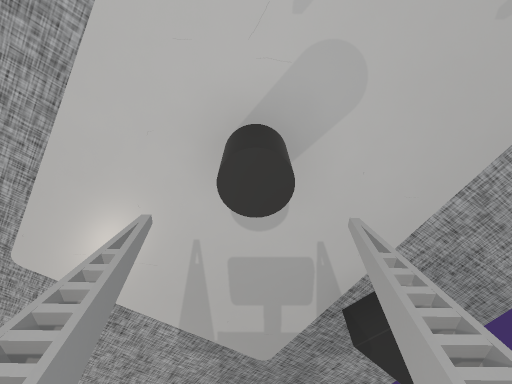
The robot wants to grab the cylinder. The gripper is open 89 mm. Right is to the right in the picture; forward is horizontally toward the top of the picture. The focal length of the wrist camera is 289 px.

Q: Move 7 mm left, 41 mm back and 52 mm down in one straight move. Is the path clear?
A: Yes.

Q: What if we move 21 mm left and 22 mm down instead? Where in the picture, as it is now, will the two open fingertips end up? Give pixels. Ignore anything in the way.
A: [124, 195] and [296, 198]

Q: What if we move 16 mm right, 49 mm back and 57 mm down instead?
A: [211, 232] and [337, 234]
